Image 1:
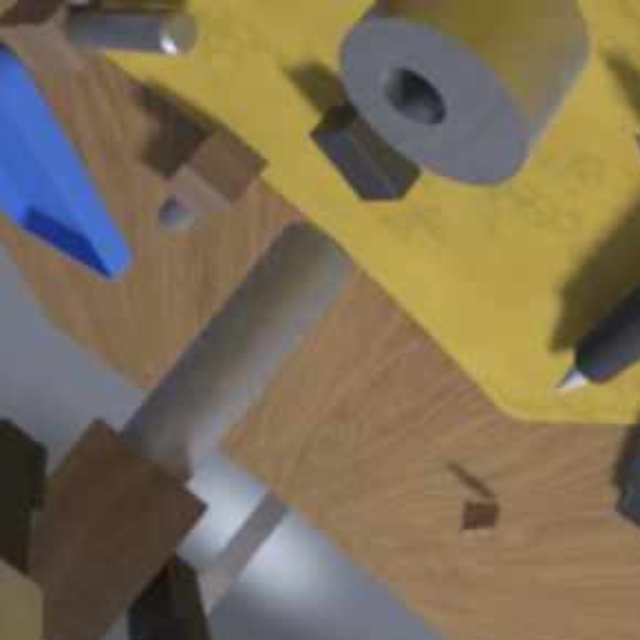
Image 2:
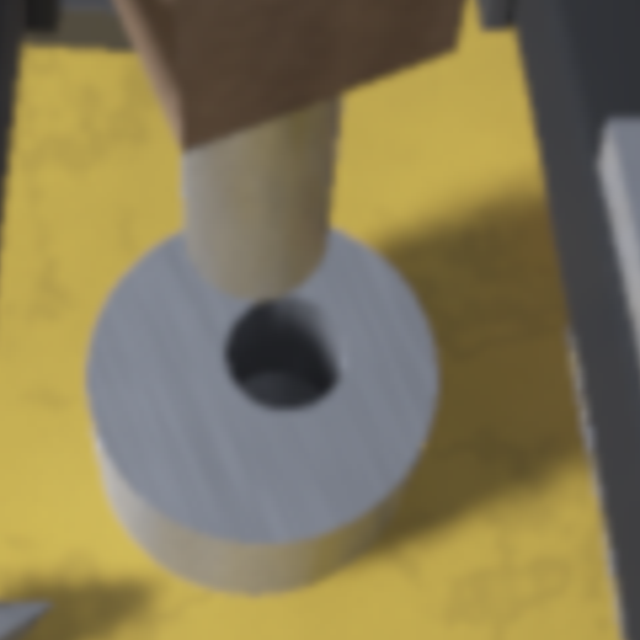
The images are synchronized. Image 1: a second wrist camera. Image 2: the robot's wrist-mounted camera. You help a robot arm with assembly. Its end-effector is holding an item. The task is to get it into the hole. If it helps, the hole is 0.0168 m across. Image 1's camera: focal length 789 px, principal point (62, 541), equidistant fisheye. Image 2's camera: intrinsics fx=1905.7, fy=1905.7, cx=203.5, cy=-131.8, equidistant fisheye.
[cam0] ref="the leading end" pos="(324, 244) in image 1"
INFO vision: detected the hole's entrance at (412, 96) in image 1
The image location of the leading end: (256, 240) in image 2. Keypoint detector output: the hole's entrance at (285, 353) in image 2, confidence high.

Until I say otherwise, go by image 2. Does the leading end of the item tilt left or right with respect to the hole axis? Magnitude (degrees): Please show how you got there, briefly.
Leading end at (256, 240)
50 mm back along its center line: (262, 26)
If it were straight, that would be at (269, 42)
The difference has a component of 8.9 px left
At about 10.83 px/mm, that's 8.9 / 10.83 = 0.8 mm
Its tail end leans asin(0.8 / 50) = 1° that way, so its leading end points right
Final answer: Right, 1°
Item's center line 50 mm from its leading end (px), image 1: (174, 432)
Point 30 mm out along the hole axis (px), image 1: (342, 183)
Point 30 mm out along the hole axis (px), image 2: (295, 277)
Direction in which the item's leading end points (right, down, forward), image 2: [0.01, 0.57, 0.82]
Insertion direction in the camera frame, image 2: [0.00, 0.54, 0.84]
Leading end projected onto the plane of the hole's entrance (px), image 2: (248, 355)
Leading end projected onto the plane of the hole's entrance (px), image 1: (427, 113)
